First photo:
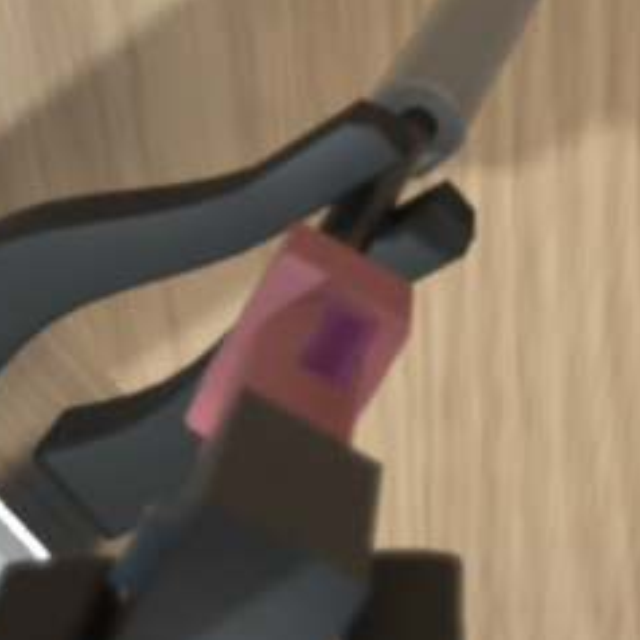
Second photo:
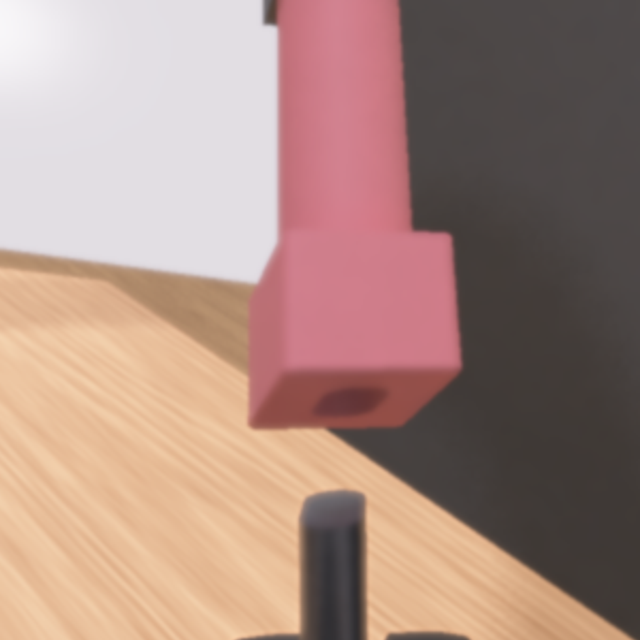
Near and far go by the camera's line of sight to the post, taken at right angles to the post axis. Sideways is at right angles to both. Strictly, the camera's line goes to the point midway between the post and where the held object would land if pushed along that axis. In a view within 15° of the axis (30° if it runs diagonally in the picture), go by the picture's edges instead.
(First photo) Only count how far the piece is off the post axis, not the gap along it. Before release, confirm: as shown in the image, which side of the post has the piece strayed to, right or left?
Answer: Right
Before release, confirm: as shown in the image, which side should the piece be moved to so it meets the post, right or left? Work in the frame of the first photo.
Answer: Left
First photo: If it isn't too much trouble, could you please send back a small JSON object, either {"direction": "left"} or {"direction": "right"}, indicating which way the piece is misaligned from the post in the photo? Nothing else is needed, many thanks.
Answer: {"direction": "right"}
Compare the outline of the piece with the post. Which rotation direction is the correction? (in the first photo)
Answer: Clockwise
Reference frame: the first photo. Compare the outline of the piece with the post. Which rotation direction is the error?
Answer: Counterclockwise
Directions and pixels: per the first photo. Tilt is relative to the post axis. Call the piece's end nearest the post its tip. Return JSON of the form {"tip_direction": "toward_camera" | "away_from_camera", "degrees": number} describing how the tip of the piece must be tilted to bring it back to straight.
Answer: {"tip_direction": "toward_camera", "degrees": 25}
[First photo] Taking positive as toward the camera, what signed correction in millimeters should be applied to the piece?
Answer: -2.2 mm
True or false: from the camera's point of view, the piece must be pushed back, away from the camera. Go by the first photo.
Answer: True
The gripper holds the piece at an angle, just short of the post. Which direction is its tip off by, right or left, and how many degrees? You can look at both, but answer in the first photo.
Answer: Left, 5 degrees
